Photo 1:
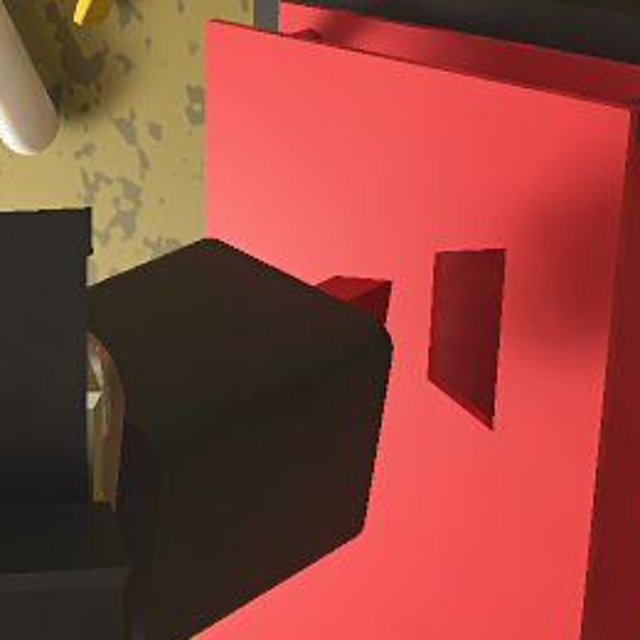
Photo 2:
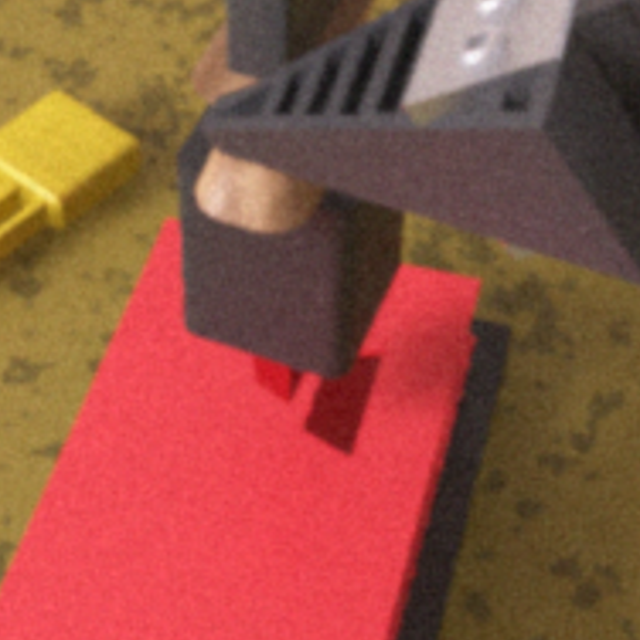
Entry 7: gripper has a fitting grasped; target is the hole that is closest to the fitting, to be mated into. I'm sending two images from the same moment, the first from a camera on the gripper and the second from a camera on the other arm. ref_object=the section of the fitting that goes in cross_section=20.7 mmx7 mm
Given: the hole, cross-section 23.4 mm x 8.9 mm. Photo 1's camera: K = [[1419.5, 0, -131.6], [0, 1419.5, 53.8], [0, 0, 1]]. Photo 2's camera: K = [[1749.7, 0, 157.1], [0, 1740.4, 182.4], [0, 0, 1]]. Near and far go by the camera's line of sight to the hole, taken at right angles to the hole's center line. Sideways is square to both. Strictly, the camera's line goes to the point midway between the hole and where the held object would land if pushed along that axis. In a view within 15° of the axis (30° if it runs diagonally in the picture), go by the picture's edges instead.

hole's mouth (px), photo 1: [464, 328]
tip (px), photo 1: [356, 343]
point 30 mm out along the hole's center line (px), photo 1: [302, 413]
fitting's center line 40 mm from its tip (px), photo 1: [120, 462]
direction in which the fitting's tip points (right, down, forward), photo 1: [0.80, -0.19, 0.57]
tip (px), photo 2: [292, 354]
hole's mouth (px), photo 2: [341, 395]
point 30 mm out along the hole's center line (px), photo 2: [345, 271]
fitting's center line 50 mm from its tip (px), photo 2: [295, 124]
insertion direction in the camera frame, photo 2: [0.06, 0.71, 0.70]
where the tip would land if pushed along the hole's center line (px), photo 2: [292, 392]
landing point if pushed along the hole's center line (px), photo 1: [405, 318]

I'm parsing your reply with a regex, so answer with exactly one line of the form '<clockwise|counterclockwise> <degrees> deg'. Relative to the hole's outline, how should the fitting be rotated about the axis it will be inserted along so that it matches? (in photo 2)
counterclockwise 6.3 deg

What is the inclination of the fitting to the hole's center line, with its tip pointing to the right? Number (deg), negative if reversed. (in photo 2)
-0.6

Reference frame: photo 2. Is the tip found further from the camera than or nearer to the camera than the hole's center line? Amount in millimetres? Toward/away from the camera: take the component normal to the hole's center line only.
0 mm

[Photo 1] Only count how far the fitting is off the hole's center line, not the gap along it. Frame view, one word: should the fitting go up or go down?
down
